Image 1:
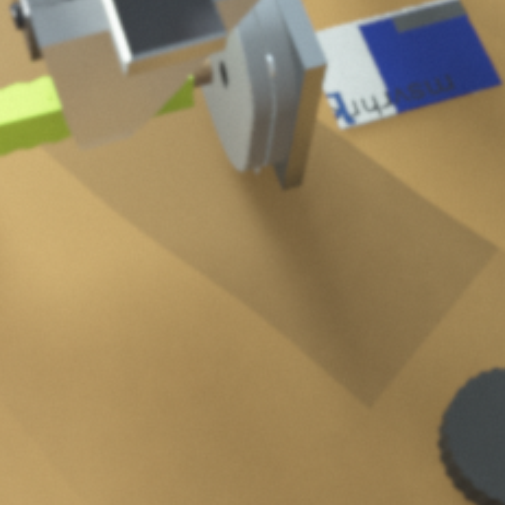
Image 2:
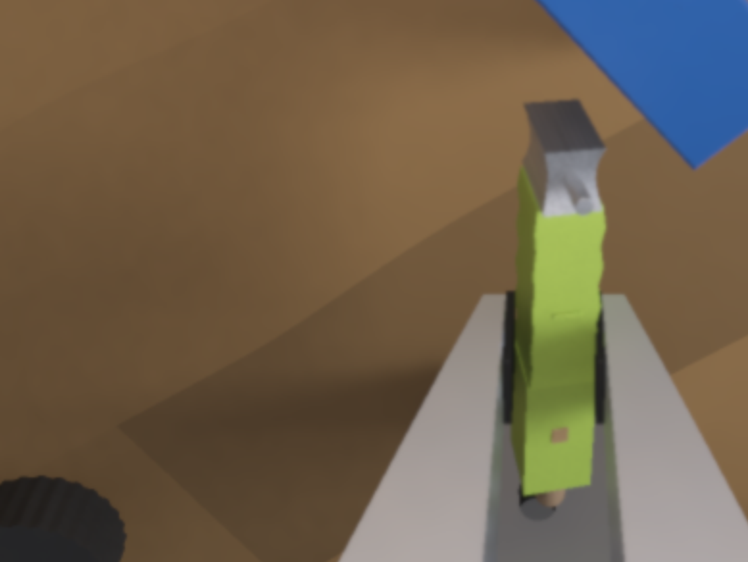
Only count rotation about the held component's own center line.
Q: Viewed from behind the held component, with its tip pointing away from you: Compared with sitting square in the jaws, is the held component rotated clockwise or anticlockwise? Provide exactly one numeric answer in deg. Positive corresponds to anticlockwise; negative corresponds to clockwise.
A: 13
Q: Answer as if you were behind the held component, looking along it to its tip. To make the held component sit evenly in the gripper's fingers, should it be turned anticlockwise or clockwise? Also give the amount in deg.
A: 13° clockwise
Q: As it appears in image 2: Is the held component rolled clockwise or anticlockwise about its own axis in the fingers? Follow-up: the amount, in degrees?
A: 13° anticlockwise
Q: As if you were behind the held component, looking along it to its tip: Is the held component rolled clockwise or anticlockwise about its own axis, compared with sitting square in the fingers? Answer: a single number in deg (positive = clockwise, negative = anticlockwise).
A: -13
